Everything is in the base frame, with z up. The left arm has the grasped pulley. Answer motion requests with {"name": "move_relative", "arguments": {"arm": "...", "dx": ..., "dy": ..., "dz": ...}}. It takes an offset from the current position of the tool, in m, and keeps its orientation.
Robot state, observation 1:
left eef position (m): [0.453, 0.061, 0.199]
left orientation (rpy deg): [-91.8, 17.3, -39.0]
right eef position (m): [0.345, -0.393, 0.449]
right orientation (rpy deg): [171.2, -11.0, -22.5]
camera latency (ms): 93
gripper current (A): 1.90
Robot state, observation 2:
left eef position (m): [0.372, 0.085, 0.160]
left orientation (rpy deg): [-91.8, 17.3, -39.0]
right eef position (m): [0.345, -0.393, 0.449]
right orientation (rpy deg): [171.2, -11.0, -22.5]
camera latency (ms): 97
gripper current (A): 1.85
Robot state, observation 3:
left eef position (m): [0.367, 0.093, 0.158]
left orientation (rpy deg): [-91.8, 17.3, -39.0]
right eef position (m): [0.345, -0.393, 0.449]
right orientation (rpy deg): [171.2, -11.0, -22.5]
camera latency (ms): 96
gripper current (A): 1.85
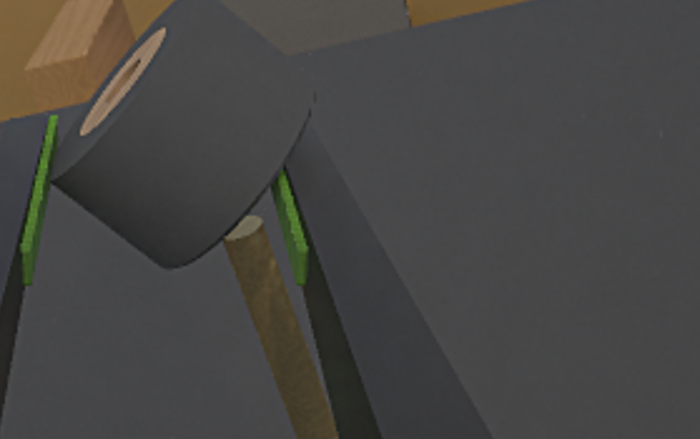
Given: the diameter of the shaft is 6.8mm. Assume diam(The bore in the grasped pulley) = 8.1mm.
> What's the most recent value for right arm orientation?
[171.2, -11.0, -22.5]
